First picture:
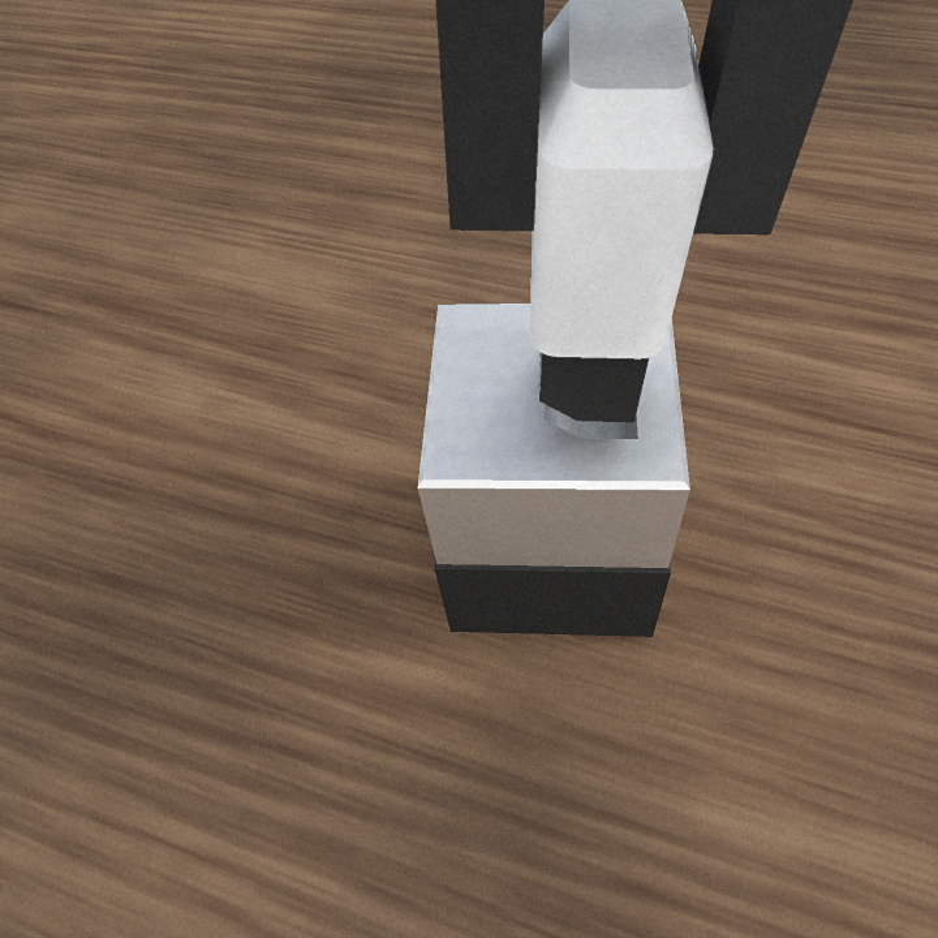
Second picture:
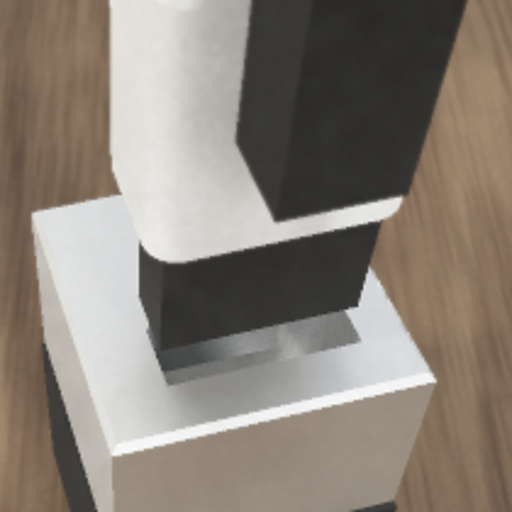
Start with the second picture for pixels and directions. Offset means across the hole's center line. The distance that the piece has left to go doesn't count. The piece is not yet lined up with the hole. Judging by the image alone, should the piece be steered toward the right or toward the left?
Toward the right
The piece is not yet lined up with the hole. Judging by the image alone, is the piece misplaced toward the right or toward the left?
Toward the left
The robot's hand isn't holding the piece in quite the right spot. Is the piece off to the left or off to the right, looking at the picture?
It's off to the left.
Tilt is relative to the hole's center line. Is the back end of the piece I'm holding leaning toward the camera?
Yes.
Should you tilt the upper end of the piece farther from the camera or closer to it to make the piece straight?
farther
